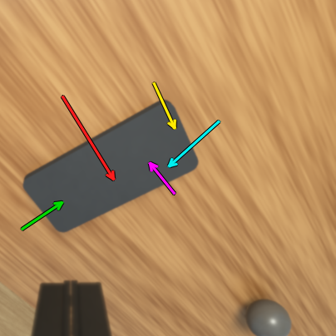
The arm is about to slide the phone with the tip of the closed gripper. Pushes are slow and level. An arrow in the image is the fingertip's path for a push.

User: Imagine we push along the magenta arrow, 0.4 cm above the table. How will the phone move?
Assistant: It slides, and turns counterclockwise by about 20° (seen from above).
